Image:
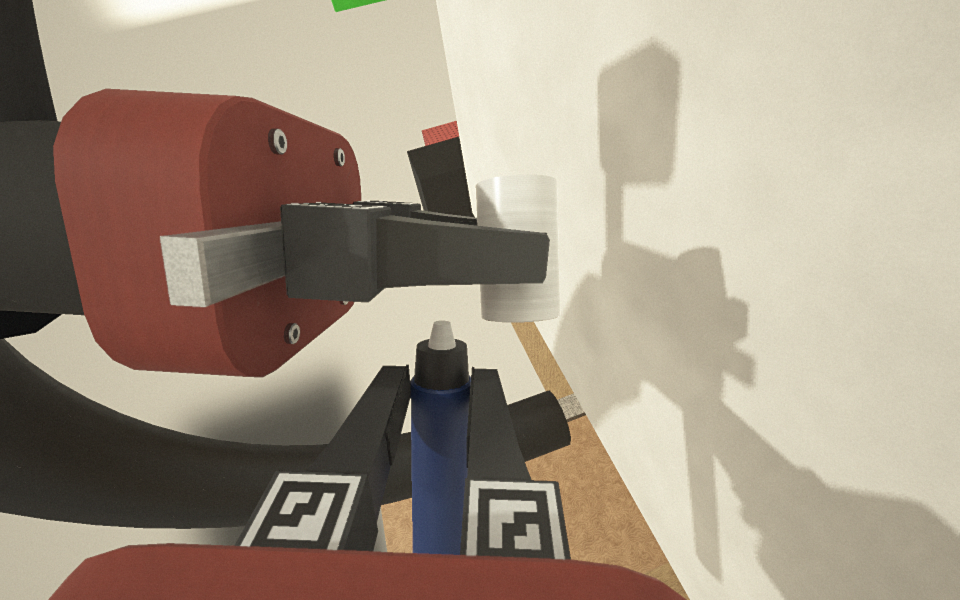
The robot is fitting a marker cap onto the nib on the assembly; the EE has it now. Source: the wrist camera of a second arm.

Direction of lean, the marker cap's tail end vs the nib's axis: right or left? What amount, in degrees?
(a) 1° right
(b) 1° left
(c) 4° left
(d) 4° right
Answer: c

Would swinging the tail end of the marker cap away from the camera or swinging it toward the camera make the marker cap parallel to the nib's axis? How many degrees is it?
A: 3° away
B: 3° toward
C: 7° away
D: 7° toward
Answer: D

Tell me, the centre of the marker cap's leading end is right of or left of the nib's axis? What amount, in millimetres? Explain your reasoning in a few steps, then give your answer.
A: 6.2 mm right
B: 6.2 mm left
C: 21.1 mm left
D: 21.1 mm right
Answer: Leading end at [520, 316], nib at [442, 322]
Gap along the axis ≈ 2.7 mm
Pushed straight on, it lands at [519, 326]
Its miss has a component of 77.9 px right
Scale that way ≈ 3.7 px/mm
Offset = 77.9 / 3.7 = 21.1 mm
Answer: D

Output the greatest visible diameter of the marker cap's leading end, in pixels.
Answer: 79

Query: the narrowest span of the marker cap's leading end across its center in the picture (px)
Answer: 11

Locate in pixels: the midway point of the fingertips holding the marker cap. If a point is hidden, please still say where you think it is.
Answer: [538, 249]

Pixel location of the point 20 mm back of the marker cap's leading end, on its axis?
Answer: [517, 240]

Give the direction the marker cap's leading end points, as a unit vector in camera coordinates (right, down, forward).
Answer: [0.04, 0.99, 0.09]

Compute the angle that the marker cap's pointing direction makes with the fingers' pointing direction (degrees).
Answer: 84

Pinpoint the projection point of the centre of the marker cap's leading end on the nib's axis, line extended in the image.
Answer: [442, 313]
